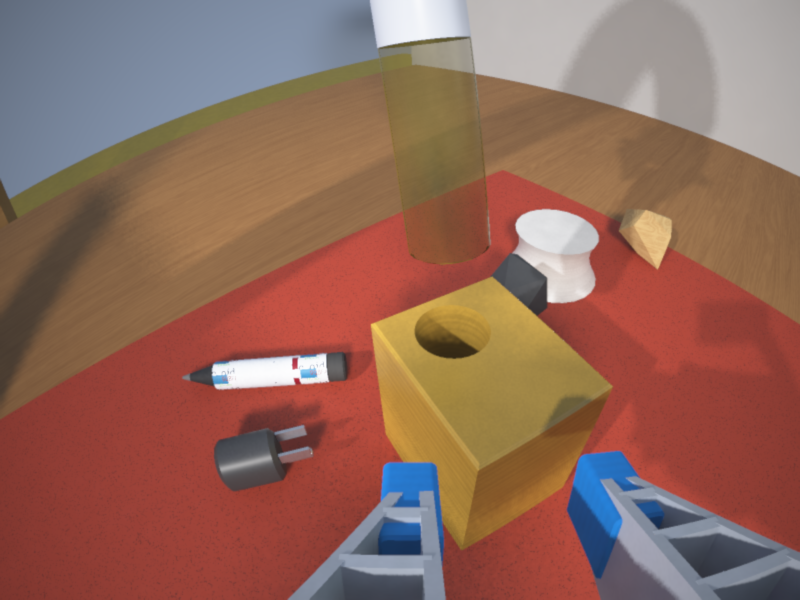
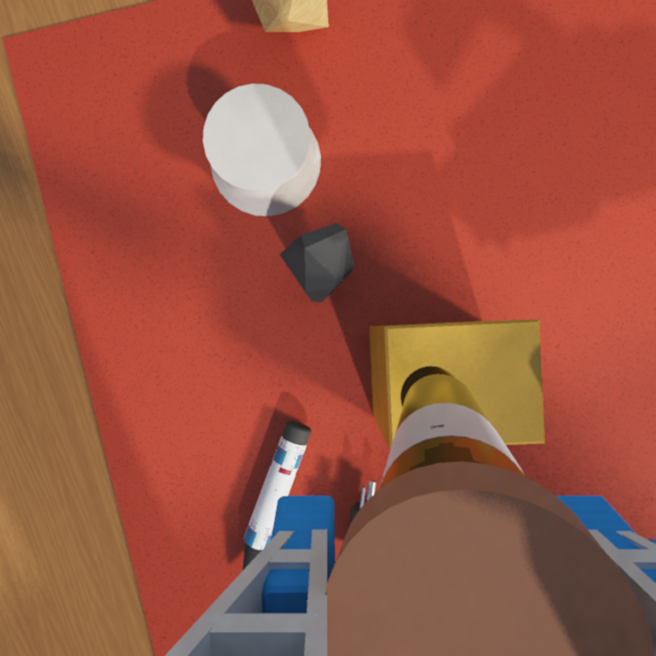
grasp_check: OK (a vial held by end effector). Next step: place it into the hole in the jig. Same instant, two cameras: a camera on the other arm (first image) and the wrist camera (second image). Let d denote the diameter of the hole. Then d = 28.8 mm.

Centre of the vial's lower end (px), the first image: (449, 248)
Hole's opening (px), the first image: (452, 330)
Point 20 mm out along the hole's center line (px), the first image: (454, 288)
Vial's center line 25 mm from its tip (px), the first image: (441, 175)
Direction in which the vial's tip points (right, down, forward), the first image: [0.14, 0.86, 0.50]
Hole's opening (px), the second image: (431, 396)
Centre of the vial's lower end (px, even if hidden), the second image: (439, 408)
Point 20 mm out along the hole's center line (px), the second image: (441, 403)
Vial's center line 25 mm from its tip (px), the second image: (441, 422)
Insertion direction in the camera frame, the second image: [0.00, 0.00, 1.00]
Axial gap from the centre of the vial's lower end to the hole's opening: 34.0 mm
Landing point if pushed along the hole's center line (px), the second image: (421, 395)
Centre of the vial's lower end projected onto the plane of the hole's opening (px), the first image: (447, 322)
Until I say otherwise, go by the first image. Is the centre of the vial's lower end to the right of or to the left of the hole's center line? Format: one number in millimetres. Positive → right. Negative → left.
-1.9
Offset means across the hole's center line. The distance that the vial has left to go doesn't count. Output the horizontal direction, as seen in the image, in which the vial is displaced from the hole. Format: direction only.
left
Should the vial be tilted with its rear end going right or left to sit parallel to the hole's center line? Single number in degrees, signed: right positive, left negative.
7
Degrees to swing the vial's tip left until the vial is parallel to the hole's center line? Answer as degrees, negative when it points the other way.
7
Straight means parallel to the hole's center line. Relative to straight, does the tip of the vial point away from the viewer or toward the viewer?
toward
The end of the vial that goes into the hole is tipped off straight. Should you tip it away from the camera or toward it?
away
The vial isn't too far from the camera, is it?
Yes, it is.
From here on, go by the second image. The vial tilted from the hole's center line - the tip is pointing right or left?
Right
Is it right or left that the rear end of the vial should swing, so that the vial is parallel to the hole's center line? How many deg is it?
Right, 12°
